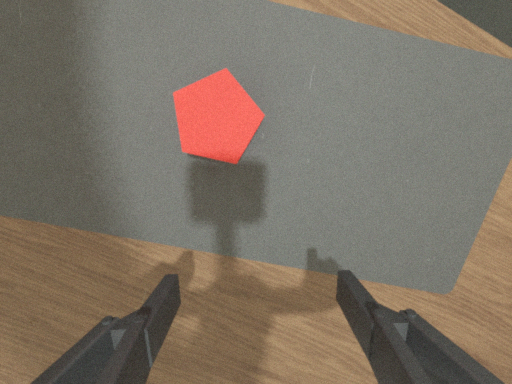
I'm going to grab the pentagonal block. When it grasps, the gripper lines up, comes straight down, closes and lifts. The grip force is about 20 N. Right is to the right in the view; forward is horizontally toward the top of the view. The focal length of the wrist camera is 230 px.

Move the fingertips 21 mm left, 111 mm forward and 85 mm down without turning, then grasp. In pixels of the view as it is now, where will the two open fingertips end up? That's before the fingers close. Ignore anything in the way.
[176, 124] and [291, 122]

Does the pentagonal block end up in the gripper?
Yes.
